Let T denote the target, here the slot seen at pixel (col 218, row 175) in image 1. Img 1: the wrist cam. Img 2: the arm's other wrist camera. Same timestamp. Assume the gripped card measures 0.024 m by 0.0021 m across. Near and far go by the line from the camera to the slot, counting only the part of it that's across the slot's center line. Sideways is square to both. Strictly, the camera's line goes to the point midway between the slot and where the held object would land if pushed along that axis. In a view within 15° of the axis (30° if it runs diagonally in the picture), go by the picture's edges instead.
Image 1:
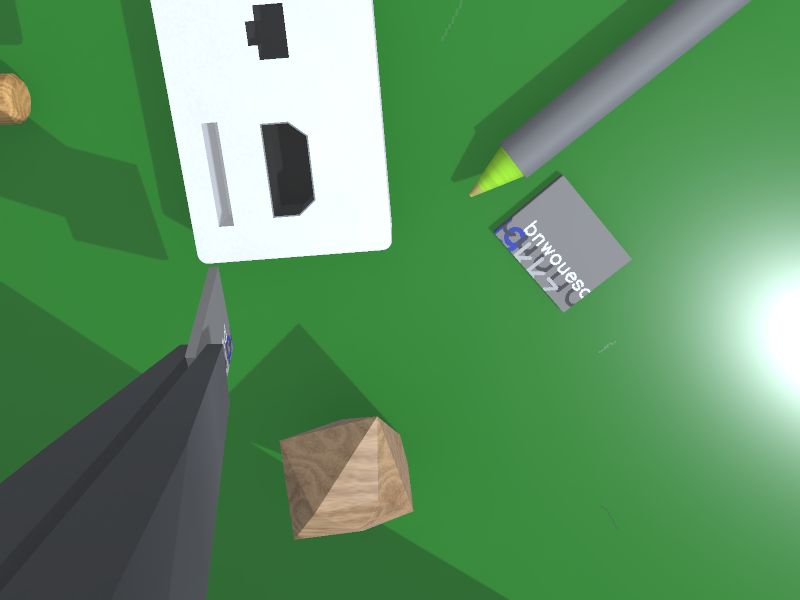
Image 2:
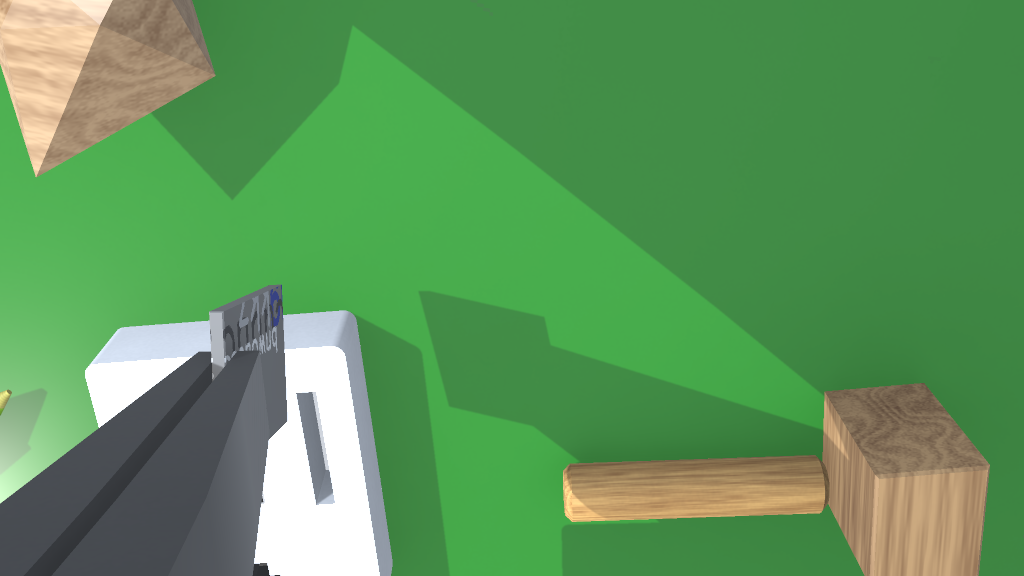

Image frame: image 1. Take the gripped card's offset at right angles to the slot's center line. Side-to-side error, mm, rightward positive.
1.8 mm
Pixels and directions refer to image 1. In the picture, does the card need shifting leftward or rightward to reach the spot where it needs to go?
It needs shifting leftward.
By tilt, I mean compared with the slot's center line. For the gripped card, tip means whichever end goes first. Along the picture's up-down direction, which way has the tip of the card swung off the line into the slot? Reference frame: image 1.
Upward
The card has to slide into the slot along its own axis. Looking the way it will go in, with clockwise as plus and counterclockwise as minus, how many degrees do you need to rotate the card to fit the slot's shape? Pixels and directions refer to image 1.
-3°
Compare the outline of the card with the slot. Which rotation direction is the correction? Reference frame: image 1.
Counterclockwise
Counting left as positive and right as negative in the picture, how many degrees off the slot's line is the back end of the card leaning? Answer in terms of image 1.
-3°
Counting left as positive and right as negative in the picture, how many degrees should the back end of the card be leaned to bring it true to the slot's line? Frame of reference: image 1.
3°
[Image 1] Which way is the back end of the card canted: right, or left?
It's canted right.
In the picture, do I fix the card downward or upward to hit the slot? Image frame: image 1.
Fix it upward in the picture.
